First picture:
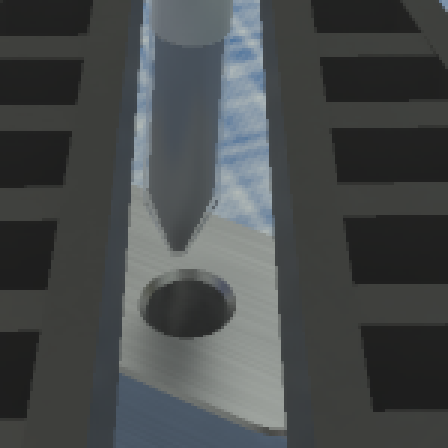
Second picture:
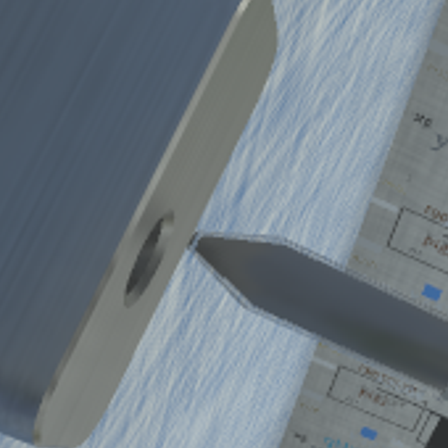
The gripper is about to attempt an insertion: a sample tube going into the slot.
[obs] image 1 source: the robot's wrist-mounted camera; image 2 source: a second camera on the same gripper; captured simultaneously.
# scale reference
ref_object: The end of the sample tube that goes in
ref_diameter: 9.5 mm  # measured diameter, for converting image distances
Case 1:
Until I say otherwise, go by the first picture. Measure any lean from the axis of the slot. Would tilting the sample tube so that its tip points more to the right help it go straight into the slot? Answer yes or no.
yes

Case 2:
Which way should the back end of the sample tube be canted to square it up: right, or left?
It should be canted left.

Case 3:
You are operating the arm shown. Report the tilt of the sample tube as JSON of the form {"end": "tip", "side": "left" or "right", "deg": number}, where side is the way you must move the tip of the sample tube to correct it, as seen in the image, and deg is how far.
{"end": "tip", "side": "right", "deg": 1.6}

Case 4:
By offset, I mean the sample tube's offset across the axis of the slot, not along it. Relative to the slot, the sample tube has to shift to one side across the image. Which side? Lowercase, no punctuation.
right

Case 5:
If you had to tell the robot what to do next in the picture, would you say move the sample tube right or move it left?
I'd say move it right.

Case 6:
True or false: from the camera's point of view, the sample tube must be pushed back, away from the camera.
False
